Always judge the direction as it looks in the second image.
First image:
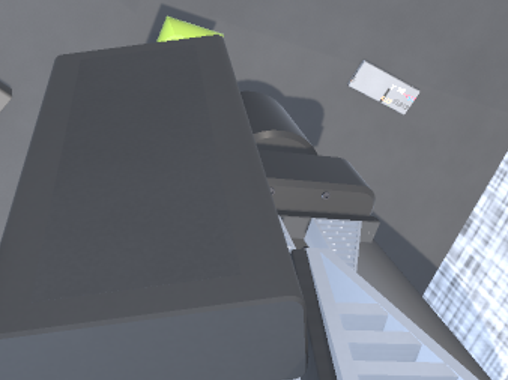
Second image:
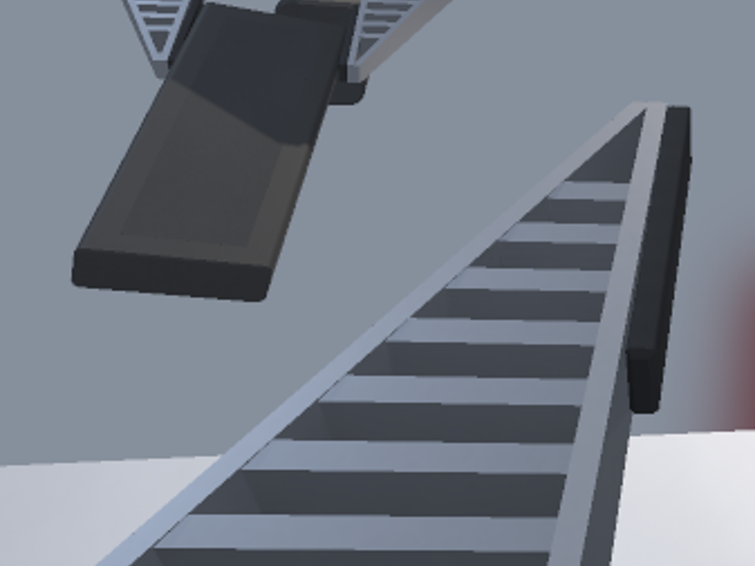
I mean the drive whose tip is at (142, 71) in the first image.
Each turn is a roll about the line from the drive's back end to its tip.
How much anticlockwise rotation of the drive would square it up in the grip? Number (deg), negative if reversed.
10
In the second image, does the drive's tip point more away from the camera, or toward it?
Toward
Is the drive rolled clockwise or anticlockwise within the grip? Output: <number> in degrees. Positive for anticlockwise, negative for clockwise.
-10
